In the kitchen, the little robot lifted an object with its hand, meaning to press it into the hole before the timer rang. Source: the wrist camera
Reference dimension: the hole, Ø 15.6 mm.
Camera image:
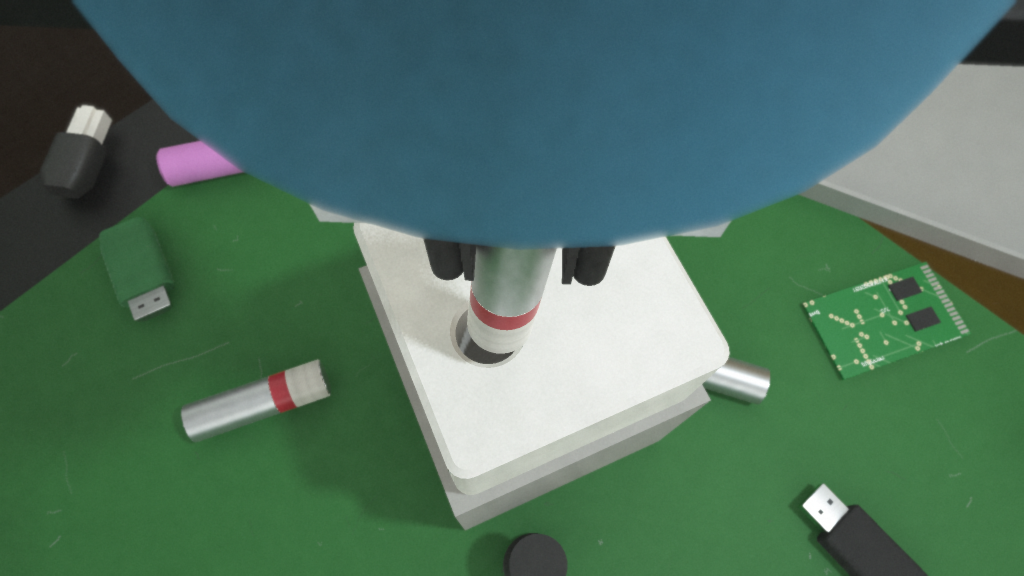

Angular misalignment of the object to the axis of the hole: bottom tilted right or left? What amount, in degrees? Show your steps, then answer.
Bottom at [499, 324]
20 mm back along its center line: [508, 280]
If it were straight, that would be at [500, 289]
The difference has a component of 8.1 px right
At about 5.18 px/mm, that's 8.1 / 5.18 = 1.6 mm
Its upper end leans asin(1.6 / 20) = 5° that way, so its bottom points left
Answer: 5° left
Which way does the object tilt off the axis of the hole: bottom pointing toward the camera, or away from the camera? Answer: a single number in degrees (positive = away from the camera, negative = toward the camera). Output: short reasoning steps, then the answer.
Bottom at [499, 324]
20 mm back along its center line: [508, 280]
If it were straight, that would be at [500, 289]
The difference has a component of 8.8 px away from the camera
At about 4.78 px/mm, that's 8.8 / 4.78 = 1.8 mm
Its upper end leans asin(1.8 / 20) = 5° that way, so its bottom points toward the camera
Answer: -5
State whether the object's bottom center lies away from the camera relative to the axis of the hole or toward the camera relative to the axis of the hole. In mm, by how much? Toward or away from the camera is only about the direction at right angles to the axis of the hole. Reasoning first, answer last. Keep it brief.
Bottom at [499, 324], hole at [488, 331]
Gap along the axis ≈ 11.7 mm
Pushed straight in, it lands at [499, 340]
Its miss has a component of 9.7 px toward the camera
Scale that way ≈ 4.02 px/mm
Offset = 9.7 / 4.02 = 2.4 mm
Answer: 2.4 mm toward
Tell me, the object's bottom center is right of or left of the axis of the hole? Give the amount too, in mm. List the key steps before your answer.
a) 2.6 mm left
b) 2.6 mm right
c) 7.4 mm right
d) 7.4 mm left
Bottom at [499, 324], hole at [488, 331]
Gap along the axis ≈ 11.7 mm
Pushed straight in, it lands at [499, 340]
Its miss has a component of 11.2 px right
Scale that way ≈ 4.24 px/mm
Offset = 11.2 / 4.24 = 2.6 mm
Answer: b
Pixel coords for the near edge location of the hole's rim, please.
[488, 362]
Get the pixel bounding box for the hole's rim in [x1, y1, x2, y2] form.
[455, 300, 520, 362]
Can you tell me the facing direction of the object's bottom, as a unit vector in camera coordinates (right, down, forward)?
[-0.11, 0.46, 0.88]
